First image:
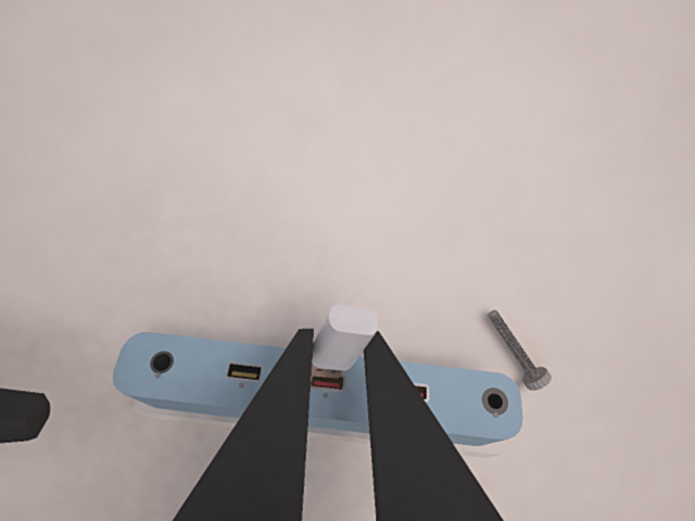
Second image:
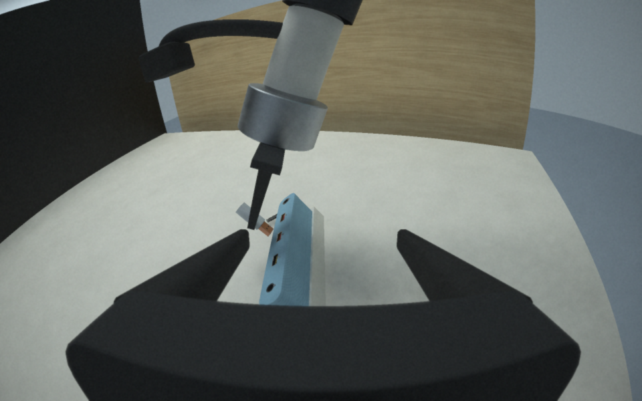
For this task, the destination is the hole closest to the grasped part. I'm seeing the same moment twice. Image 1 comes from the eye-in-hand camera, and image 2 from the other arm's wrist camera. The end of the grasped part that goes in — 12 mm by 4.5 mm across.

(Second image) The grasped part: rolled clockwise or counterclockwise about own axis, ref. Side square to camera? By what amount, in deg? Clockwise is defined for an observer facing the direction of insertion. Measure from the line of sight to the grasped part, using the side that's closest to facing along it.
Can't tell exactly from this view: somewhere between 36° clockwise and 2° counterclockwise. A closer look or another angle would help.
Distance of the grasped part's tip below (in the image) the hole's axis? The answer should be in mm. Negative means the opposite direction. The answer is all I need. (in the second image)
2
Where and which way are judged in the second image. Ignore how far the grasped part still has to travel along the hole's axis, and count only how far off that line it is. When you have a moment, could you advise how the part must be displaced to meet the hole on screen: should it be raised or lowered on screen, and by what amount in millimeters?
Raised, 2 mm
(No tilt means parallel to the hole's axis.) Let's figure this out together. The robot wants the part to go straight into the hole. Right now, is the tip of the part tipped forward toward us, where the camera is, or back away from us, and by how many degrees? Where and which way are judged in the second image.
Forward toward us, 18 degrees.
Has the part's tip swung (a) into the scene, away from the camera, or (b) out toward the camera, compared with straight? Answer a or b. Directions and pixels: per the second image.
b
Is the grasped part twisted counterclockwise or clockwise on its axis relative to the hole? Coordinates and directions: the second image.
Counterclockwise
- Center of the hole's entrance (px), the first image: (327, 381)
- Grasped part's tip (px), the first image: (322, 371)
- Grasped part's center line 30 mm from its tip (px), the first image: (345, 333)
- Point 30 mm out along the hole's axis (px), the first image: (327, 362)
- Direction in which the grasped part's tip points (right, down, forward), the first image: [-0.28, 0.60, 0.75]
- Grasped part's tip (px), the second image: (270, 232)
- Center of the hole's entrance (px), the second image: (279, 236)
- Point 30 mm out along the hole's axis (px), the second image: (257, 217)
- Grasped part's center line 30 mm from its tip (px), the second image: (246, 213)
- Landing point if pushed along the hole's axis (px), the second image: (277, 238)
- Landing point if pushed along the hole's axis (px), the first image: (322, 377)
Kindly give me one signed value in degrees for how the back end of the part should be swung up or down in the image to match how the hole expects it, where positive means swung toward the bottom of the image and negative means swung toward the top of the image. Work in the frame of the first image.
+11°
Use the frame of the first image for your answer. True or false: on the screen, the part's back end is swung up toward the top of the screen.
True
